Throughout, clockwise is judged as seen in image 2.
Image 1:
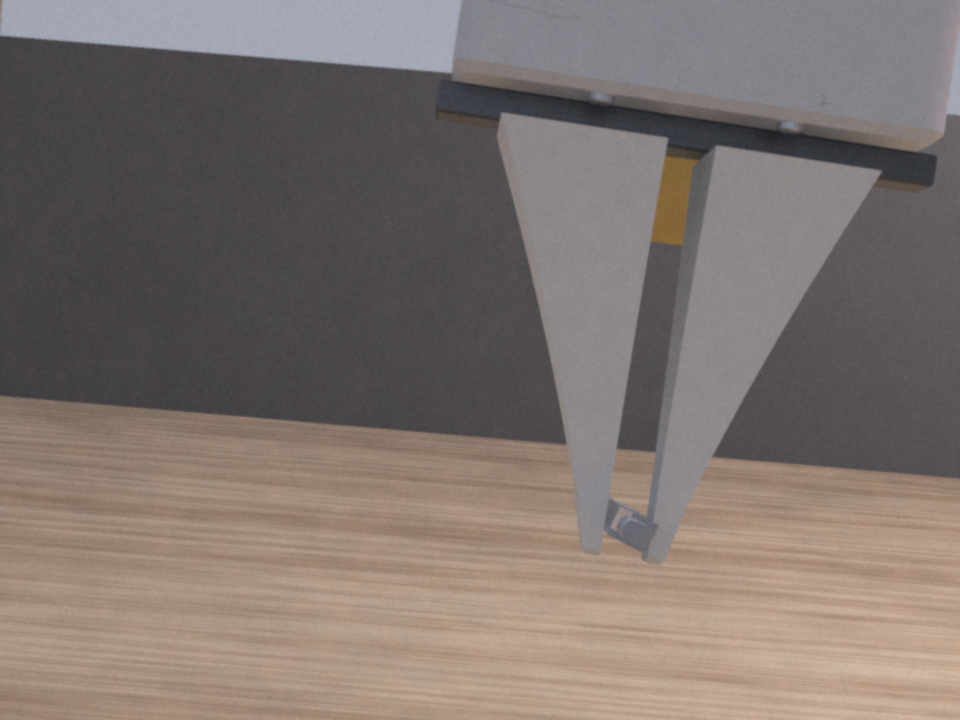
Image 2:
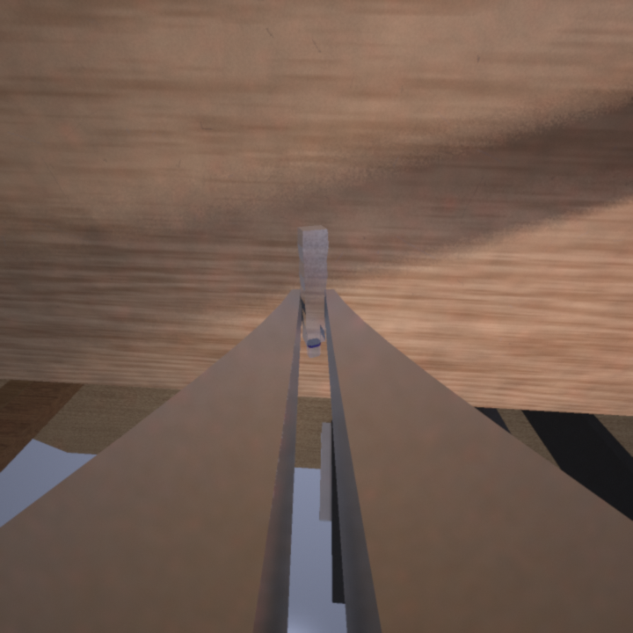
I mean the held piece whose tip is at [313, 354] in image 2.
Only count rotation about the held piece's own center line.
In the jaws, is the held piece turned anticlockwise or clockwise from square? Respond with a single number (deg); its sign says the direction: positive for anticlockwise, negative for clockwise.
18.2
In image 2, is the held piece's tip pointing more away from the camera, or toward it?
Away
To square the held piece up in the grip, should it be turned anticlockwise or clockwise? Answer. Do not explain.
Clockwise
